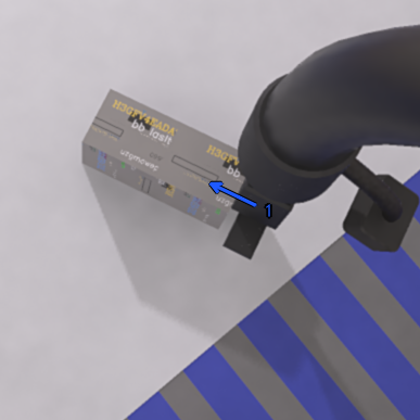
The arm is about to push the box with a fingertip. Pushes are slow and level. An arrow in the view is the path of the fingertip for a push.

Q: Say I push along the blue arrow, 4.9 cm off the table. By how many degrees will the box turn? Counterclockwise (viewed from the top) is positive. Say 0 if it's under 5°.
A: 0
